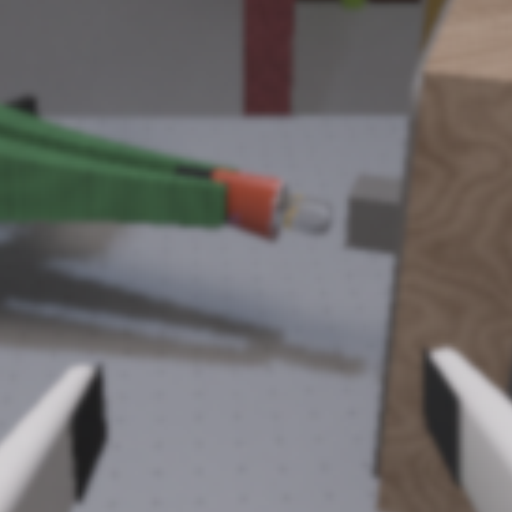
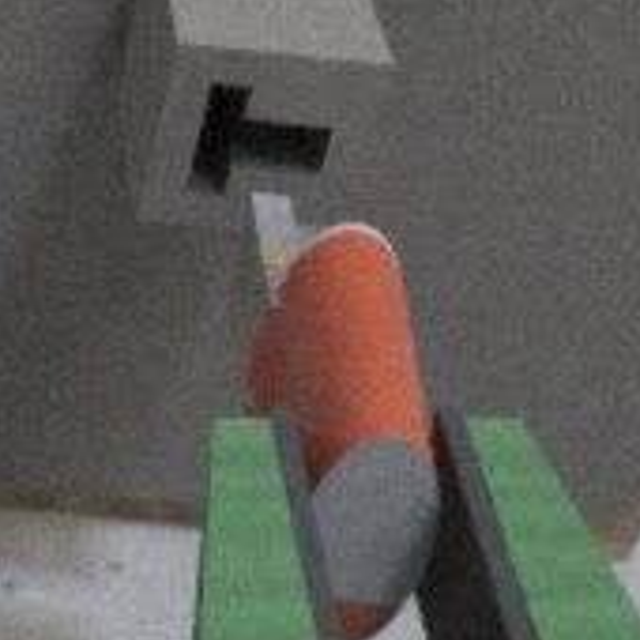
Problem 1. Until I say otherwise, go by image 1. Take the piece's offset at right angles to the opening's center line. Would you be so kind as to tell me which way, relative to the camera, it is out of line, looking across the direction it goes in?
Toward the camera
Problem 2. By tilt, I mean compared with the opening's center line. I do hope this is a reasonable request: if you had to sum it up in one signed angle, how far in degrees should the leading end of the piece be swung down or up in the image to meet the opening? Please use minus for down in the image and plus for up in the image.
+7°
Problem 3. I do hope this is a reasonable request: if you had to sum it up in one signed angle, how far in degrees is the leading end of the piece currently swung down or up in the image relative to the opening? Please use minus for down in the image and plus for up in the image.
-7°
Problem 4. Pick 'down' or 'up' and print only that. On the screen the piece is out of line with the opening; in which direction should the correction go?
up
